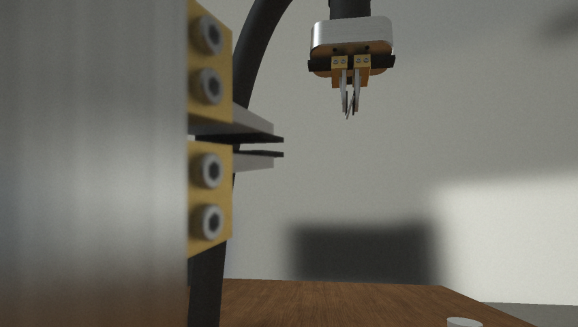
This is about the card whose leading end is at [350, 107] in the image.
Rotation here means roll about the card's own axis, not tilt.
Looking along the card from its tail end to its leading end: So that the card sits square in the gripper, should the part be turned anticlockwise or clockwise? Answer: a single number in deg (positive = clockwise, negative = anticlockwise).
15
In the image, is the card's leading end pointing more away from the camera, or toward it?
toward
